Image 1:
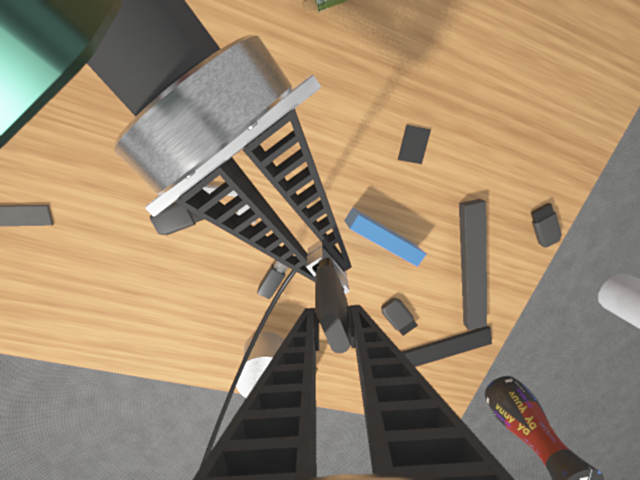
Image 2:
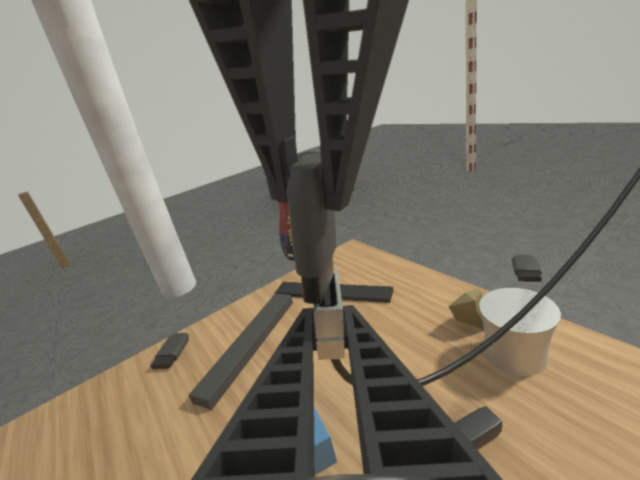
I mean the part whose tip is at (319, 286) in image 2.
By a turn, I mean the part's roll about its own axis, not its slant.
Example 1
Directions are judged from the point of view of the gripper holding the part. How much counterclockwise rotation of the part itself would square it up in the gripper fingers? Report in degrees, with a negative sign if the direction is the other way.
-16
